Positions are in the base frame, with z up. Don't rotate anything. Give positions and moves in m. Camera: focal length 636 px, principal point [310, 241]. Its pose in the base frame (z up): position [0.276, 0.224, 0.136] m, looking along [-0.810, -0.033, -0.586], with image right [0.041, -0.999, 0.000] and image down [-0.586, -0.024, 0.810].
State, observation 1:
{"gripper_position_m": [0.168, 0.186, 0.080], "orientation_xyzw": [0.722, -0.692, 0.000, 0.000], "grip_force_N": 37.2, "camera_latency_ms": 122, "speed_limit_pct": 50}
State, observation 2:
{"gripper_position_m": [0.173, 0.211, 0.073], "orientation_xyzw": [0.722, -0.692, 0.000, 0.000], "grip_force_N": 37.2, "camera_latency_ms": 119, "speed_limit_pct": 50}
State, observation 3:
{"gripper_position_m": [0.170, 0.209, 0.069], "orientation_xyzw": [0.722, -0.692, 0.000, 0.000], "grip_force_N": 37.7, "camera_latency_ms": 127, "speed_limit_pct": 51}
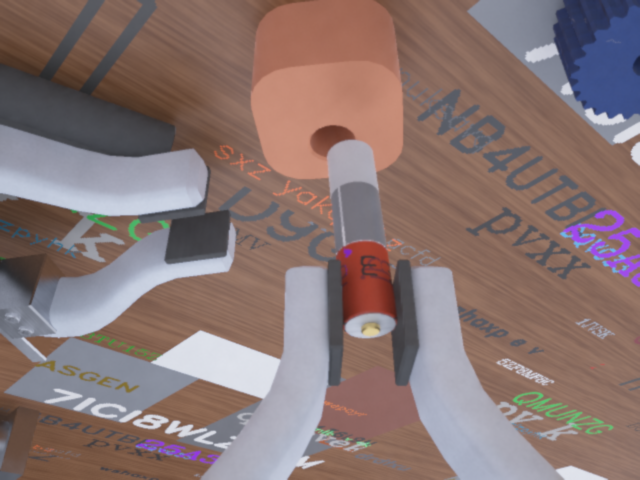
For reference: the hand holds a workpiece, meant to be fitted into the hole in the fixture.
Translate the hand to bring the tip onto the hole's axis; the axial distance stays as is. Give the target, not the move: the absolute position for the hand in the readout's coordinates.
[0.162, 0.212, 0.069]
